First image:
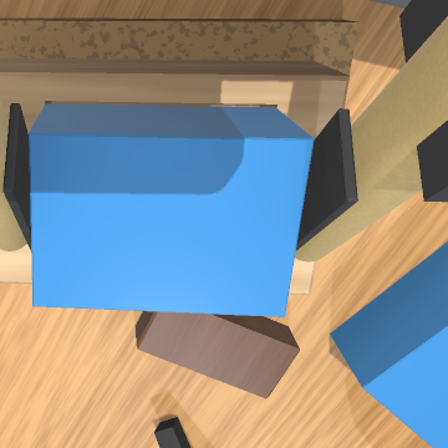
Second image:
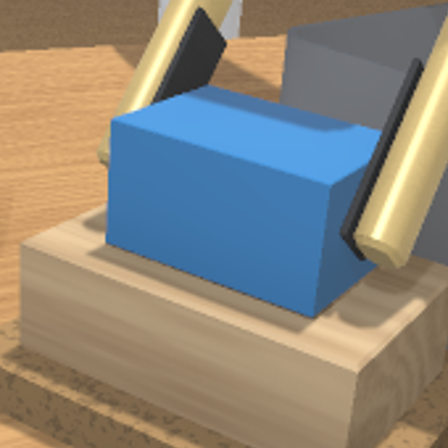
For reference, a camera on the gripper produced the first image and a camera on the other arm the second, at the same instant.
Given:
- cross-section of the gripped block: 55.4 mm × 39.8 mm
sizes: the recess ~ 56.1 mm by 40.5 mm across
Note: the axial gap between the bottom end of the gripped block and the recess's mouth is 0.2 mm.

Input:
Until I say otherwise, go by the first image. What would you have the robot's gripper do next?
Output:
It's lined up and straight, so slide it straight in.
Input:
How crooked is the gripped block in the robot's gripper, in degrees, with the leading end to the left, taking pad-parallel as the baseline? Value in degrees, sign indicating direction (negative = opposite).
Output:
0
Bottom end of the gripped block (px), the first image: (153, 182)
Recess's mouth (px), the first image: (154, 181)
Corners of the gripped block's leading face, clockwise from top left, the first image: (45, 103), (275, 107), (254, 256), (47, 249)
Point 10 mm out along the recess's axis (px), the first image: (157, 194)
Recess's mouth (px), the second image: (250, 251)
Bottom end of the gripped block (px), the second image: (249, 250)
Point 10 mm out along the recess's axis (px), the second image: (254, 213)
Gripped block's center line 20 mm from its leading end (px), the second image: (257, 172)
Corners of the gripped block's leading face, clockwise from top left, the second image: (105, 243), (199, 196), (388, 258), (312, 318)
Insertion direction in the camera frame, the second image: [-0.10, 0.91, 0.41]
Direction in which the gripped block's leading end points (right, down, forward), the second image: [-0.10, 0.91, 0.41]
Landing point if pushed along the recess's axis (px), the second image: (249, 251)
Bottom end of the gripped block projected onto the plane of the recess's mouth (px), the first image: (153, 182)
